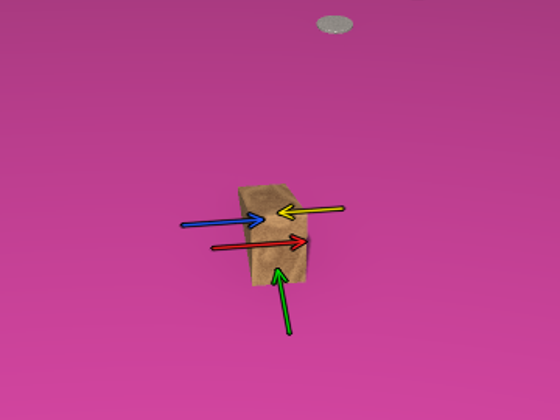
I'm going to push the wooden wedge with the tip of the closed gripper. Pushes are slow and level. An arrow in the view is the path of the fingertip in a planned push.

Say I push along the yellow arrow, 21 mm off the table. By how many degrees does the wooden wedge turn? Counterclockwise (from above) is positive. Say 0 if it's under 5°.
0
